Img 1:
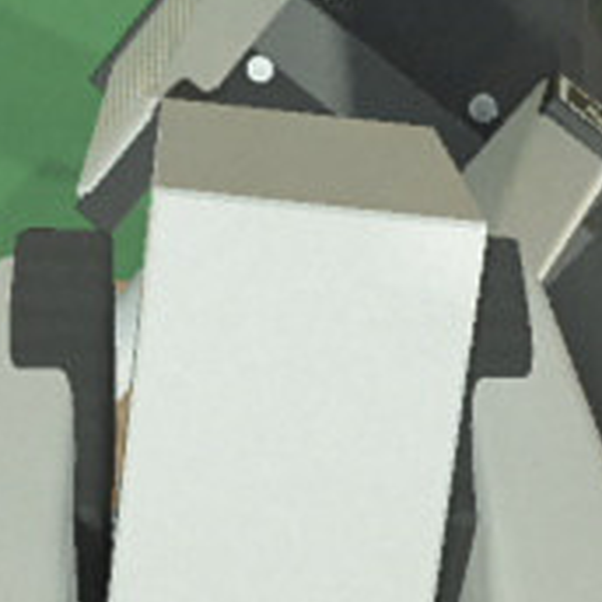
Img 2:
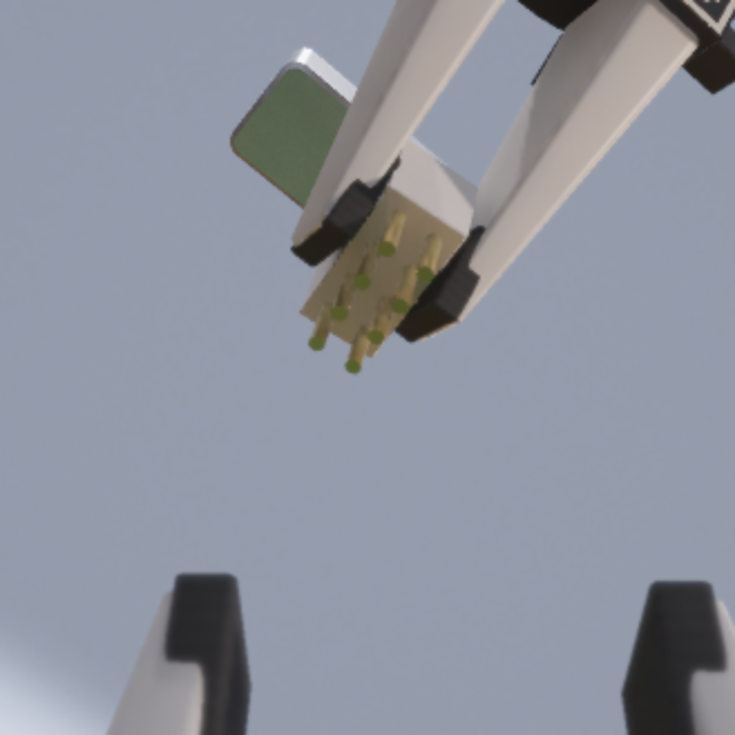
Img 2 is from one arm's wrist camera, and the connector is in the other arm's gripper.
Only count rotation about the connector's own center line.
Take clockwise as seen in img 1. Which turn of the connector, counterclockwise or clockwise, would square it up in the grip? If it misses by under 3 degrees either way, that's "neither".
Counterclockwise

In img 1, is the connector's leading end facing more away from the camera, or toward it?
Away

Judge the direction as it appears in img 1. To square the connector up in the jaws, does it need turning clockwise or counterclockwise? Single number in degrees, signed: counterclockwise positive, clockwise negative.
5

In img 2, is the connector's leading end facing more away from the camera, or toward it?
Toward
